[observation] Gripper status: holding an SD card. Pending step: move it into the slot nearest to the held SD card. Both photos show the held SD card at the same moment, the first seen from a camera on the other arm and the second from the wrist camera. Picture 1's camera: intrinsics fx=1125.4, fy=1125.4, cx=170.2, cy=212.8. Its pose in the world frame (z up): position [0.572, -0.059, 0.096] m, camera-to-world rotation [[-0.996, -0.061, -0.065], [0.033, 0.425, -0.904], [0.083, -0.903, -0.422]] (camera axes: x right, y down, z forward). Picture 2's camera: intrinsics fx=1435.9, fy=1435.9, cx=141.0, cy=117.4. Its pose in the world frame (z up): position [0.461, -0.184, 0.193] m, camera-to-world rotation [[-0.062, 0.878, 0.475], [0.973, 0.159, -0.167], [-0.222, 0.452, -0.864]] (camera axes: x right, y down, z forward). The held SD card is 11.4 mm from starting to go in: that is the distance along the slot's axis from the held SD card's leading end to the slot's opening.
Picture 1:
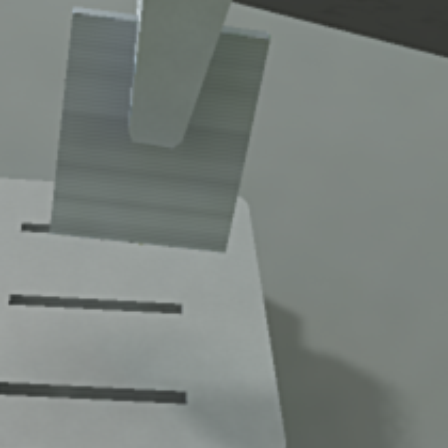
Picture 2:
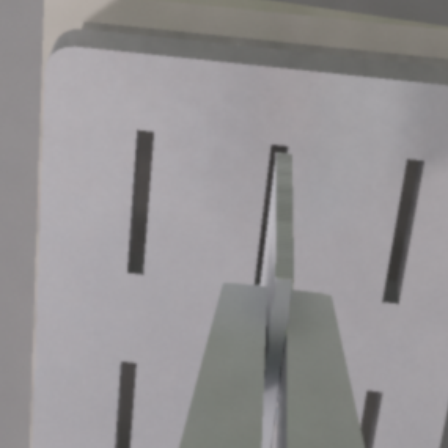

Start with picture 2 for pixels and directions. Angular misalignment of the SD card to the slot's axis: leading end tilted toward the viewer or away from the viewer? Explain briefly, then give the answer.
If it were straight, the SD card would be seen about 32° from end-on
It's seen about 29° from end-on
Its rear end leans 32 - 29 = 3° toward the viewer, so its leading end points away from the viewer
So: away
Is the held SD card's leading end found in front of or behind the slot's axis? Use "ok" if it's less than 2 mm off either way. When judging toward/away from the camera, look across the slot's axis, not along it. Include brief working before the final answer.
Picture 2: leading end at [274, 231], slot at [270, 218]
Picture 1: leading end at [138, 240], slot at [96, 304]
Let g be the gap along the axis, d the offset away from picture 2's camera, and s the offset to the right in picture 2
s ≈ 0.6 mm
In picture 2 it looks 1.7 mm out along the axis: 0.53 g + 0.85 d = 1.7
In picture 1 it looks 9.0 mm out along the axis: 0.8 g - 0.04 d - 0.59 s = 9.0
Solving: g = 11.4 mm, d = -5.1 mm
So: in front
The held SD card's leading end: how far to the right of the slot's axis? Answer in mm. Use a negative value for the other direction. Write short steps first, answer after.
Leading end at [274, 231], slot at [270, 218]
Gap along the axis ≈ 11.4 mm
Pushed straight in, it lands at [276, 188]
Its miss has a component of 4.4 px to the right
Scale that way ≈ 7.03 px/mm
Offset = 4.4 / 7.03 = 0.6 mm
So: +0.6
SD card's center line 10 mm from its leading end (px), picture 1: [147, 177]
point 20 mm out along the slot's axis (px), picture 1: [104, 181]
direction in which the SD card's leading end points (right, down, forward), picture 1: [-0.14, 0.83, 0.53]
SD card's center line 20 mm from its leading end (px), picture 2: [273, 311]
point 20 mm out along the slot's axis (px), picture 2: [266, 299]
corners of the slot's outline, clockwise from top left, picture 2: [271, 144], [288, 146], [270, 289], [253, 287]
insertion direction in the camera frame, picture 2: [0.11, -0.47, 0.88]
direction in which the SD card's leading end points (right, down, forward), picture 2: [0.09, -0.42, 0.90]
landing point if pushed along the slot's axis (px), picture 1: [132, 307]
